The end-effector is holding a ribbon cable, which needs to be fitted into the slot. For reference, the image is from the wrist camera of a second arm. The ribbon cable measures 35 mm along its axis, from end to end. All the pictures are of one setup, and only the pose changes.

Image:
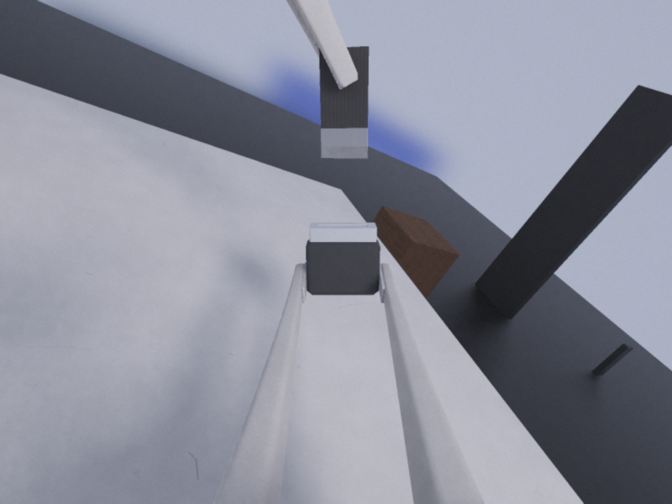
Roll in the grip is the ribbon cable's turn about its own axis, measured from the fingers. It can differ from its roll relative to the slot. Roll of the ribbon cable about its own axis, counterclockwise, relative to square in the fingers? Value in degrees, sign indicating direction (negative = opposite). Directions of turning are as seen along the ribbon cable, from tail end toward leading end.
-20
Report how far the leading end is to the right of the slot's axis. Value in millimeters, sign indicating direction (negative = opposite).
0.4
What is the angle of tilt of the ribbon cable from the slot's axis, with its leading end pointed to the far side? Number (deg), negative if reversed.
1
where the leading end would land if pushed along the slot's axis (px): (344, 222)

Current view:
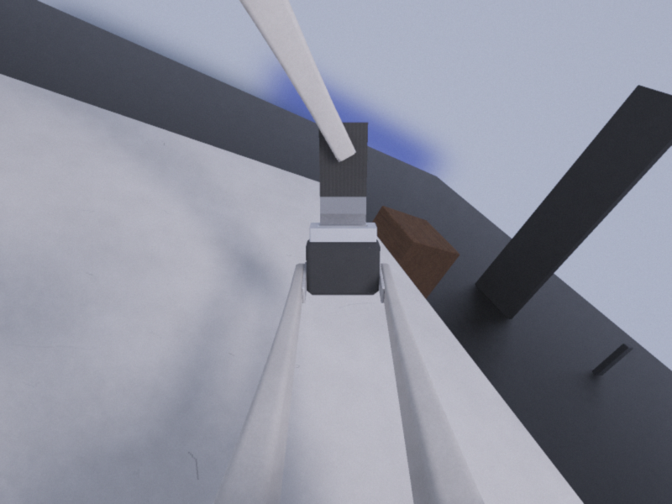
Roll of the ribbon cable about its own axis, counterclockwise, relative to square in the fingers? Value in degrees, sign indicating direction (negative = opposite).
0
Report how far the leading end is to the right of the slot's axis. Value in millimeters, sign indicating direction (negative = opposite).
0.0
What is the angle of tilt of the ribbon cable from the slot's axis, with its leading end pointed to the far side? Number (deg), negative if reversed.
0
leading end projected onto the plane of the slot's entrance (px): (342, 225)

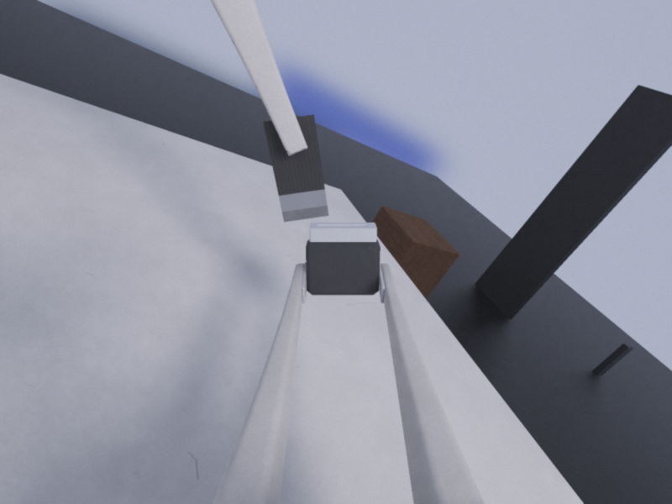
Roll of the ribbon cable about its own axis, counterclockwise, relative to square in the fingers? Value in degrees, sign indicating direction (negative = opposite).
-2
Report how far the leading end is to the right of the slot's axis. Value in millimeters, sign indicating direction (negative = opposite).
-13.1
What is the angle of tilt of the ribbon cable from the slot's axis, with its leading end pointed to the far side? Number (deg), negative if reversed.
10
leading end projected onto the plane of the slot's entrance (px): (306, 224)

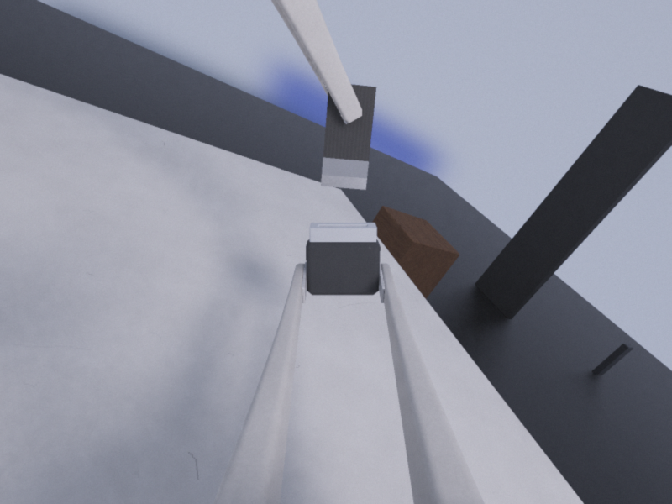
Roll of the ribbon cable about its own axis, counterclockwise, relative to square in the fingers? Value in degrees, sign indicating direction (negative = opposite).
-5
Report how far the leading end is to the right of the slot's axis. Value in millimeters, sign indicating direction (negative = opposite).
0.1
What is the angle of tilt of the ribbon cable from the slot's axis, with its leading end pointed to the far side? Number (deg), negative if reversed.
-3
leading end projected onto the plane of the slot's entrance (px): (343, 221)

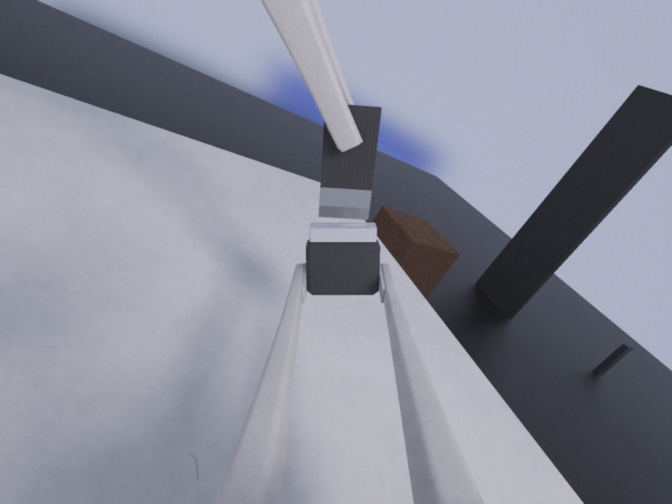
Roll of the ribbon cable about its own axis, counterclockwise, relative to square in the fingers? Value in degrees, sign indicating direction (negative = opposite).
16
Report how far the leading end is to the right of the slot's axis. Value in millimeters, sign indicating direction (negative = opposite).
0.1
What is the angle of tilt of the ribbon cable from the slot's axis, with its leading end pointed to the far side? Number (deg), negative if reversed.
9
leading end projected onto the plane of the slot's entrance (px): (343, 233)
